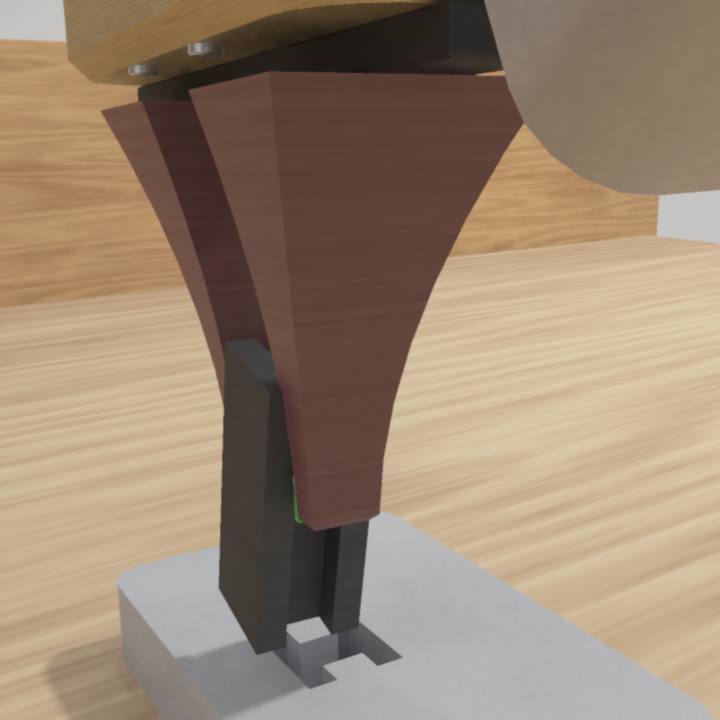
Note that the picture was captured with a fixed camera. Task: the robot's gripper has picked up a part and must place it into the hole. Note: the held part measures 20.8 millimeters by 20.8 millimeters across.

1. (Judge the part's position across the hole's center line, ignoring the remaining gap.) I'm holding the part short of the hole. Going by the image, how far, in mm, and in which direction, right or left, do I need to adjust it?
9 mm, right
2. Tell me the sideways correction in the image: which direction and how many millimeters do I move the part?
Right, 9 mm
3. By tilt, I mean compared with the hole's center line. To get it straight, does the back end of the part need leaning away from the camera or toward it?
Away from the camera
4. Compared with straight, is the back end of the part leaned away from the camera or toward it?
Toward the camera
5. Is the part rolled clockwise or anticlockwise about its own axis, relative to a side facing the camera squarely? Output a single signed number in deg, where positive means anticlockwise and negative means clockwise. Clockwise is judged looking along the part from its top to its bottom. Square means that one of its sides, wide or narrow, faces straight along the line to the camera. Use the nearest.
25
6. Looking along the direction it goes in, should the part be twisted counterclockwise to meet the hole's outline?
Yes.
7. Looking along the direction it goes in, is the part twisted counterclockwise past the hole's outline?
No.
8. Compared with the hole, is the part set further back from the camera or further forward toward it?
Further forward
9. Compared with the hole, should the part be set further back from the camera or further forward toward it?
Further back
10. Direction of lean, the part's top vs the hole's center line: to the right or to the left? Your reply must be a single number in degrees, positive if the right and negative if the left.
4
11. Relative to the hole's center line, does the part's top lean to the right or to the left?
right
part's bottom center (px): (287, 607)
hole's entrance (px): (330, 648)
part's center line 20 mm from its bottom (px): (292, 521)
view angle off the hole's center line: 59 deg
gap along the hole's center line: 12 mm
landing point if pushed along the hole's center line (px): (288, 660)
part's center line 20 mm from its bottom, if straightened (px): (284, 512)
